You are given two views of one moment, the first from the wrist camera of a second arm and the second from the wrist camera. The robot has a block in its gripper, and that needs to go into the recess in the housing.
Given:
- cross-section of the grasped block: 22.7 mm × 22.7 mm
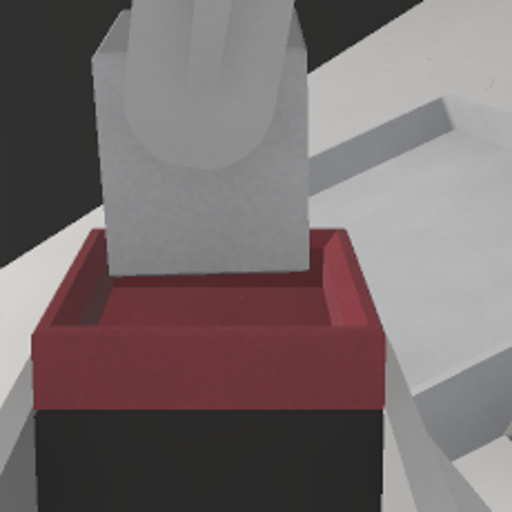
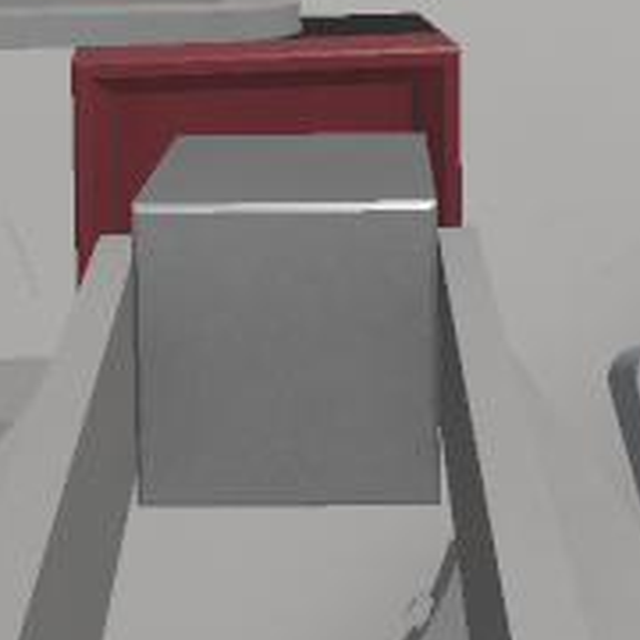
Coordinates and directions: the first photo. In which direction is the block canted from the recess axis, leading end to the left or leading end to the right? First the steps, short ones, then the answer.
Leading end at (212, 232)
10 mm back along its center line: (209, 158)
If it were straight, that would be at (212, 154)
The difference has a component of 2.8 px to the left
At about 8.11 px/mm, that's 2.8 / 8.11 = 0.3 mm
Its tail end leans asin(0.3 / 10) = 2° that way, so its leading end points to the right
Final answer: Right
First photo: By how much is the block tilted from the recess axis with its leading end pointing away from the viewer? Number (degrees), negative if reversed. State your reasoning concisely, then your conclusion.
If it were straight, the block would be seen about 73° from end-on
It's seen about 64° from end-on
Its tail end leans 73 - 64 = 9° toward the viewer, so its leading end points away from the viewer
Final answer: 9
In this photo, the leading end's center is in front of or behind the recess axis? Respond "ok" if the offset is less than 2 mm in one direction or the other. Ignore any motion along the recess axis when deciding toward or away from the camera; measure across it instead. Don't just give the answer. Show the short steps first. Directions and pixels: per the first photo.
The first photo: leading end at (212, 232), recess at (214, 271)
The second photo: leading end at (303, 255), recess at (272, 246)
Let g be the gap along the axis, d the offset away from the first photo's camera, and s the offset to the right in the first photo
s ≈ -0.2 mm
In the first photo it looks 4.8 mm out along the axis: 0.94 g + 0.34 d = 4.8
In the second photo it looks 2.5 mm across the axis (right is positive): 0.98 d - 0.2 s = 2.5
Solving: g = 4.2 mm, d = 2.5 mm
Final answer: Behind
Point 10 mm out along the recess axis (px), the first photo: (214, 192)
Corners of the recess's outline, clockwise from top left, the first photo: (112, 234), (323, 234), (347, 318), (72, 318)
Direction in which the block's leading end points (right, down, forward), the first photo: [0.03, 0.95, 0.30]
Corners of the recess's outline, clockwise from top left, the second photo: (111, 98), (424, 86), (427, 388), (118, 410)
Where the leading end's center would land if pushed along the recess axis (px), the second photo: (298, 242)
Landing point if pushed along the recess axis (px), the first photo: (212, 264)
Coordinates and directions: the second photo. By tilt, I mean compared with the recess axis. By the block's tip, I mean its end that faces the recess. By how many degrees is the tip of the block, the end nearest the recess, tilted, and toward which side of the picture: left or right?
8° to the right
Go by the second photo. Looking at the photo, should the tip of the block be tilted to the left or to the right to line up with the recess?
To the left.
